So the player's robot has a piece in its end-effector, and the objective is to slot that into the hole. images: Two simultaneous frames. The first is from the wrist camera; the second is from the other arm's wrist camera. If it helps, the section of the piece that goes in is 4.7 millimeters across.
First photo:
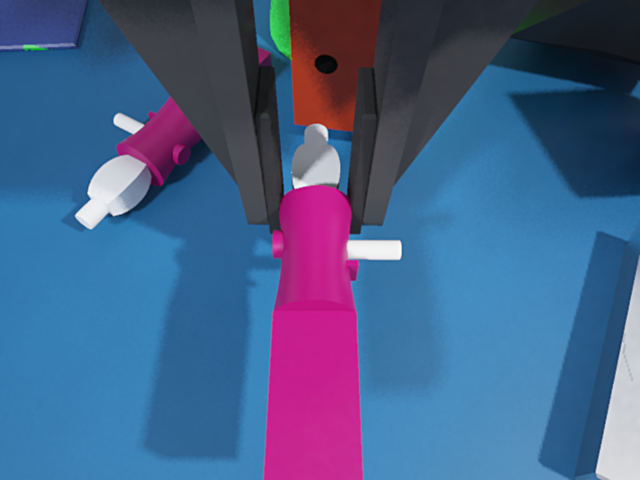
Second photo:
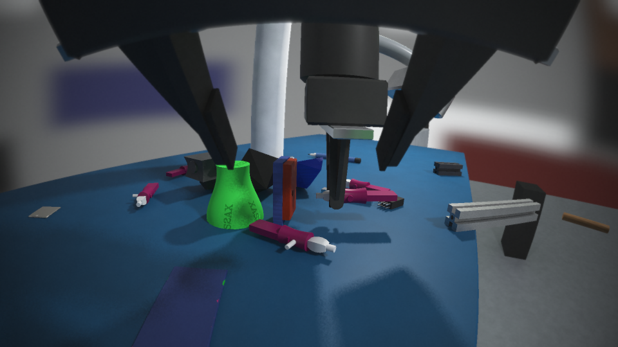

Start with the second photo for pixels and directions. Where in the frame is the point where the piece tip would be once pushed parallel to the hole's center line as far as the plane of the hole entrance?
(292, 193)

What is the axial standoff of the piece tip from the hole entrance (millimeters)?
19.4 mm

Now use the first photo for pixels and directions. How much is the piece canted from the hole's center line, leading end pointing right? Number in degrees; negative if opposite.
-9

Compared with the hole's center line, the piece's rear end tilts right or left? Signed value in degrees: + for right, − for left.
+9

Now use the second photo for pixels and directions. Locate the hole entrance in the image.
(292, 193)

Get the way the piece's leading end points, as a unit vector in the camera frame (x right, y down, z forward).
[-1.00, -0.01, -0.04]

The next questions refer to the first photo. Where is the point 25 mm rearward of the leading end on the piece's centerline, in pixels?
(315, 234)

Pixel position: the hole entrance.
(326, 64)

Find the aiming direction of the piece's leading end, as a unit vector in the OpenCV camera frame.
[0.00, -0.85, 0.52]

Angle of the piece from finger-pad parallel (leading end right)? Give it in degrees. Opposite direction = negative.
0

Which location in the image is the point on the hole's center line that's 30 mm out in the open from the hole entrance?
(302, 168)

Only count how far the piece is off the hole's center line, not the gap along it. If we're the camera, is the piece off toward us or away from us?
away from us

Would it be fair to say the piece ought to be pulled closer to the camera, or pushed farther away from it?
pulled

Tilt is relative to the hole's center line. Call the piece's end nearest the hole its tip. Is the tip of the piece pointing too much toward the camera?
No

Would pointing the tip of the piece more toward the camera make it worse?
No

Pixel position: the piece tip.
(316, 131)

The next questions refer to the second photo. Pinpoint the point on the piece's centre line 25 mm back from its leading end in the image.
(346, 195)

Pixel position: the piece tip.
(316, 195)

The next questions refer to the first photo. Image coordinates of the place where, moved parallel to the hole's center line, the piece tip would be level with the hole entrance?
(329, 67)
